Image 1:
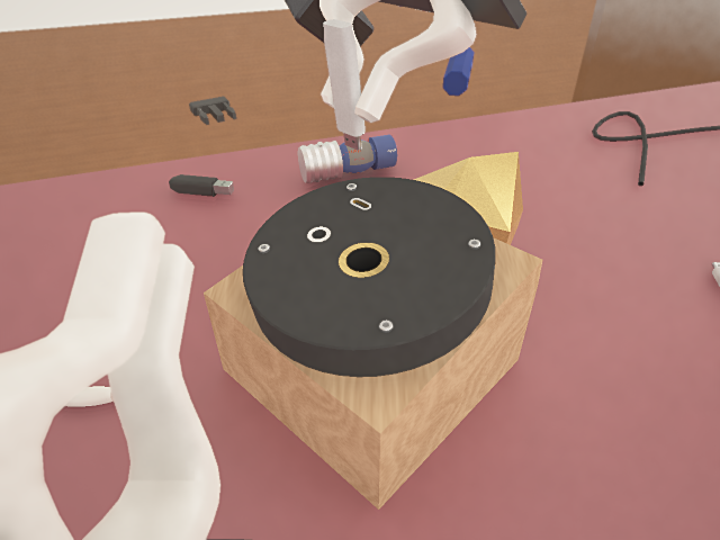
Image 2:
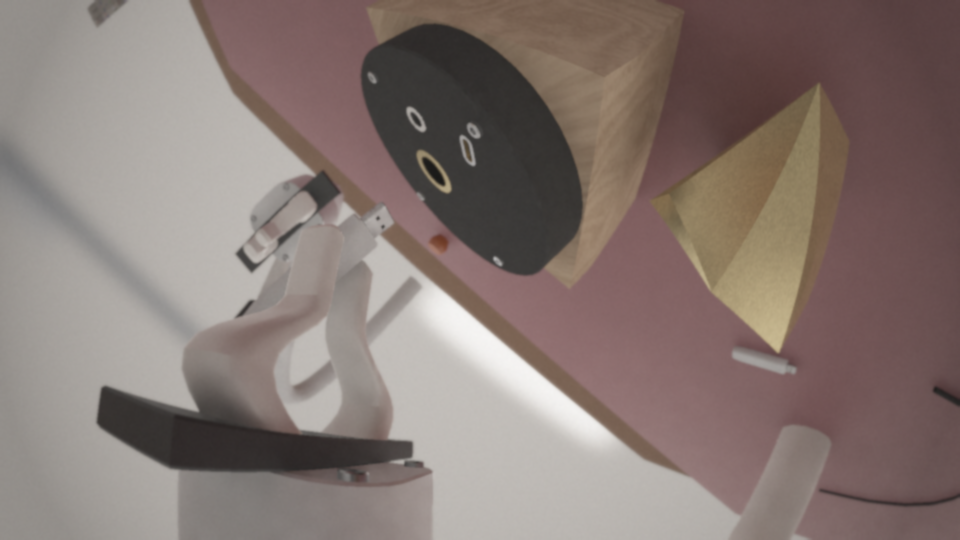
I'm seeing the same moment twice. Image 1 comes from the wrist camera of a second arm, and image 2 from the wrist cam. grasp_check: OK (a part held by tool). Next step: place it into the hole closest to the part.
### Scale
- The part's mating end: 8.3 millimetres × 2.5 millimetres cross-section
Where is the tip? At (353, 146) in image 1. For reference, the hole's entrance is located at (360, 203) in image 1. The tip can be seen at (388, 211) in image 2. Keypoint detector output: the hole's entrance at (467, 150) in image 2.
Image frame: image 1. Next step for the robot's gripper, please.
It's lined up and straight, so guide it straight in.
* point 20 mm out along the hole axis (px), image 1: (355, 163)
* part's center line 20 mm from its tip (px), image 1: (347, 98)
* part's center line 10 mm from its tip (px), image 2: (357, 236)
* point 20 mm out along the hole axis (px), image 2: (411, 193)
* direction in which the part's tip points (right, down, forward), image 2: [0.72, -0.65, 0.24]
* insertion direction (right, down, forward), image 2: [0.72, -0.65, 0.24]
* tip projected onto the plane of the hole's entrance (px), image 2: (467, 150)
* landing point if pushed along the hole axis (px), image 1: (360, 203)
